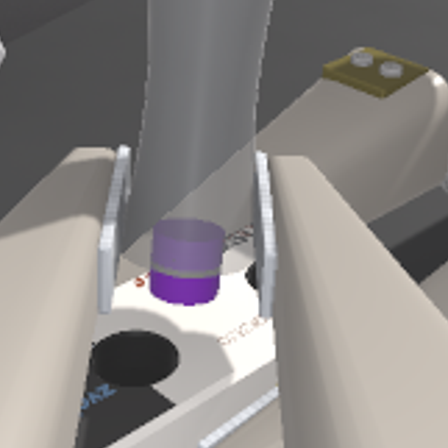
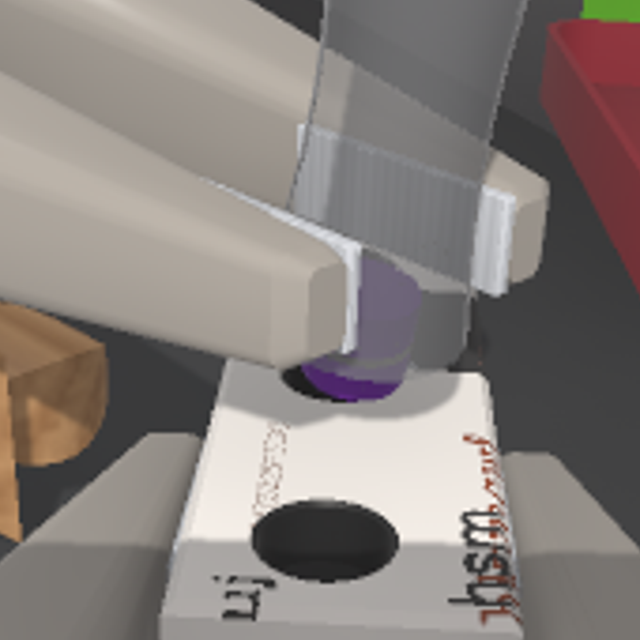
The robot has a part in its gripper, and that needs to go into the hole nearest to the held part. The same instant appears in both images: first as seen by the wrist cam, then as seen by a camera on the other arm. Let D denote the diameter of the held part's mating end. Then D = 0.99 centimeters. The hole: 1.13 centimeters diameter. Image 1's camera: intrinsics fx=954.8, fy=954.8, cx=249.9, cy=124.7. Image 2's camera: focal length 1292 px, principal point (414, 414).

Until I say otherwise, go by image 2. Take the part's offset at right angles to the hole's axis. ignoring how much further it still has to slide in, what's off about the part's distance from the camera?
it's too close
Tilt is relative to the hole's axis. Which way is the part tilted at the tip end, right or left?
Left
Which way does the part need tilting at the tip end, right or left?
Right
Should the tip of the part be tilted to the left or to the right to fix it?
The tip should be tilted to the right.
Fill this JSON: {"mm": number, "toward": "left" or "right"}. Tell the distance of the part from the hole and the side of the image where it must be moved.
{"mm": 1.3, "toward": "left"}
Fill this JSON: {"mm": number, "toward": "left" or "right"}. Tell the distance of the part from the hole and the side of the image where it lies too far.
{"mm": 1.3, "toward": "right"}
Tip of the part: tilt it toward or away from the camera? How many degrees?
Toward, 10°
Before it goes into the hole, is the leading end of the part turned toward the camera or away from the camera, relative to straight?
away
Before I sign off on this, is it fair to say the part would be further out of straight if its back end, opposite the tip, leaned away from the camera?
No
